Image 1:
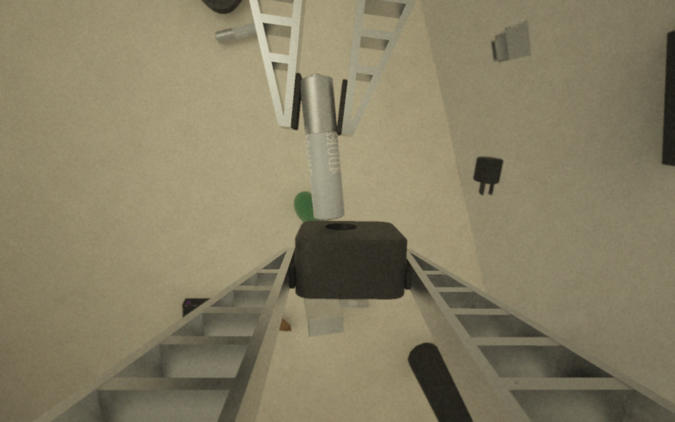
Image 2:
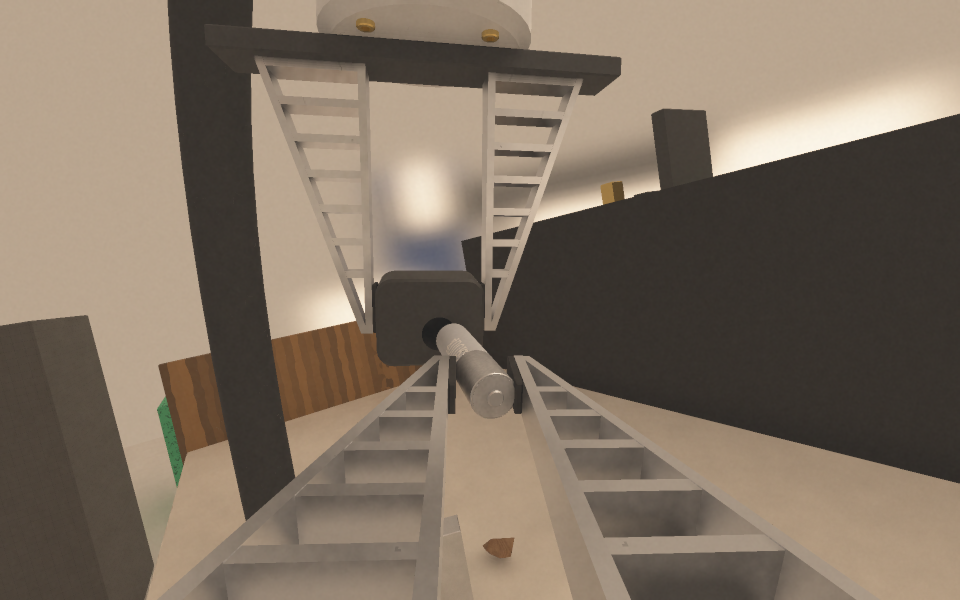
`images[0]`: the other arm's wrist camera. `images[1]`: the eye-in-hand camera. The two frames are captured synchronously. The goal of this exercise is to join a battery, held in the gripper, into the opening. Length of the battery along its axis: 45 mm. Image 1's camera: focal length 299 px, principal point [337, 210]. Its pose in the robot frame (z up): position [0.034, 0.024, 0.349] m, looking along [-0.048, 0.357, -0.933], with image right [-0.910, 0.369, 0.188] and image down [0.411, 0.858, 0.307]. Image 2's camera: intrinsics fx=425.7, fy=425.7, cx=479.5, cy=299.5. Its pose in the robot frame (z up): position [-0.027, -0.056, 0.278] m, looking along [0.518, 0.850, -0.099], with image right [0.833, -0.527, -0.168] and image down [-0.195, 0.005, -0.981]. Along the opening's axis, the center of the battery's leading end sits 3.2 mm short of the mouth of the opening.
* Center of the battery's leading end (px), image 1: [329, 216]
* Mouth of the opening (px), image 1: [341, 226]
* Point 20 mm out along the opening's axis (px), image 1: [342, 167]
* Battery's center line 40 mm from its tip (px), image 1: [317, 92]
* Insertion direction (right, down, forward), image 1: [-0.02, 0.99, 0.17]
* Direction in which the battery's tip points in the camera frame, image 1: [0.09, 0.98, 0.20]
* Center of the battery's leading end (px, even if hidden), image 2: [452, 339]
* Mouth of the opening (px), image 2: [439, 334]
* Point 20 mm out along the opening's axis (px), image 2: [443, 355]
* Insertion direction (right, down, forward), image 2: [-0.15, -0.22, 0.96]
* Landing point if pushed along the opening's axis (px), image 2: [451, 336]
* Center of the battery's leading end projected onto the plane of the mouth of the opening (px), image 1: [329, 225]
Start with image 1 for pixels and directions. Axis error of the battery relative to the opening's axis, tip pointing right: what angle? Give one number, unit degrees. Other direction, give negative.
6
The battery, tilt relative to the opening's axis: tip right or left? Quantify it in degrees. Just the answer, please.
Right, 6°
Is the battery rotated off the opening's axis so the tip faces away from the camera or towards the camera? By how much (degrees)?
Away, 2°
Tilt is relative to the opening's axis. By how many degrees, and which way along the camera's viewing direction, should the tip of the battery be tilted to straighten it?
2° toward the camera
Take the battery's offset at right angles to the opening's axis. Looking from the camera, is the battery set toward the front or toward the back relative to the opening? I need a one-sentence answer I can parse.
It is set toward the back.
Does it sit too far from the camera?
Yes.
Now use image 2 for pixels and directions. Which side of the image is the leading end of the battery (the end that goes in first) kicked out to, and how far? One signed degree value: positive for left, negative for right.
6°
